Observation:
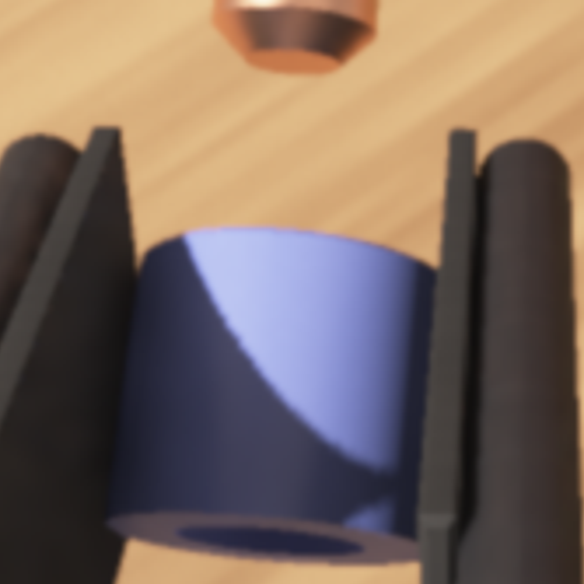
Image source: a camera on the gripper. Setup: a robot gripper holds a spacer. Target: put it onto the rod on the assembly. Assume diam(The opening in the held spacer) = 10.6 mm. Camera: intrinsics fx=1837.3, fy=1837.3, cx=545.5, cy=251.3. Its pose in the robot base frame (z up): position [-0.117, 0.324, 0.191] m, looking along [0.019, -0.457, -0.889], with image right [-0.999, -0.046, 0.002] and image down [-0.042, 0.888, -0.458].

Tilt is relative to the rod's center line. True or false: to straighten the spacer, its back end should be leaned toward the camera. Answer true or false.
false

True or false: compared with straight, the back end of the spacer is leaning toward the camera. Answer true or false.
true

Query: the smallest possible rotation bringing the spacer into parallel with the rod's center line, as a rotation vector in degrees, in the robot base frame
[-8, 0, 1]

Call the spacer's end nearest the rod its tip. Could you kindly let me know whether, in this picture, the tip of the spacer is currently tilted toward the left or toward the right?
The tip is tilted toward the right.

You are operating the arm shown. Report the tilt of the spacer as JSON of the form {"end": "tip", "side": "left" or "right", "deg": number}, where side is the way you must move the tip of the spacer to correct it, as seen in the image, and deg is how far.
{"end": "tip", "side": "left", "deg": 3}

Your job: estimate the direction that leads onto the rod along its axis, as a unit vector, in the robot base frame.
[0.00, -0.95, 0.30]

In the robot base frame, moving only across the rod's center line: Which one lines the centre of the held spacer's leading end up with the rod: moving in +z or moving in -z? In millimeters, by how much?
+z, 4 mm

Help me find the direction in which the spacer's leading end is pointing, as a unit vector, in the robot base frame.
[-0.02, -0.98, 0.17]

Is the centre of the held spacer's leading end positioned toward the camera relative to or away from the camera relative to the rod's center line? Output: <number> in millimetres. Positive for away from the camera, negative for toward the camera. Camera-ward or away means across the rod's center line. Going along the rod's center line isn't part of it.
4

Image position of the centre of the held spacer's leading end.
(300, 275)

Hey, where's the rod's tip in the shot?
(292, 63)

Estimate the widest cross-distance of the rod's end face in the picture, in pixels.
97 px

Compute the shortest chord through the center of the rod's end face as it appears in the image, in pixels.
25 px

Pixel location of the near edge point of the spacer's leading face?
(305, 229)

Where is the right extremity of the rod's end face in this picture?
(340, 66)

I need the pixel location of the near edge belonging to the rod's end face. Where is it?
(293, 50)

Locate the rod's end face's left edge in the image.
(244, 59)

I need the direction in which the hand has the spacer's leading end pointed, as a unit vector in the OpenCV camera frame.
[0.07, -0.95, 0.30]

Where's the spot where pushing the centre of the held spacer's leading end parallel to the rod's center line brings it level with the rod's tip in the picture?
(313, 82)

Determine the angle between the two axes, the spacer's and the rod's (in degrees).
8 degrees
